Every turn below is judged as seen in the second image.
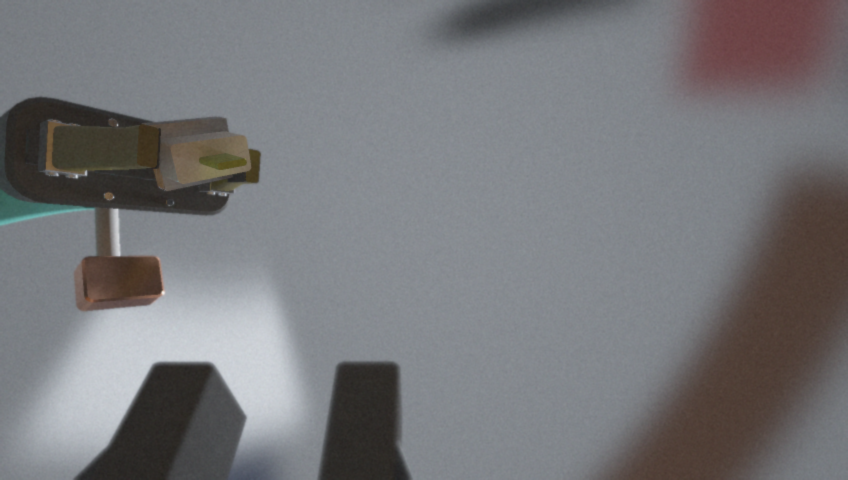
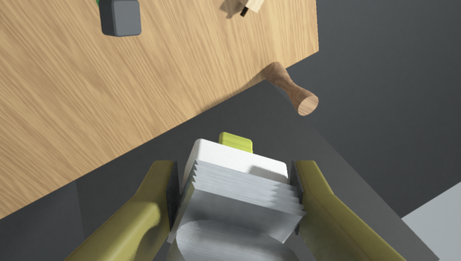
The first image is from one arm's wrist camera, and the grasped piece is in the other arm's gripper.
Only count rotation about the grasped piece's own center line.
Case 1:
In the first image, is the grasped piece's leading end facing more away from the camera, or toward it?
toward
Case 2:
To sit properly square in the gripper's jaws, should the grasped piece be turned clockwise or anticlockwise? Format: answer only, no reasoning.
anticlockwise
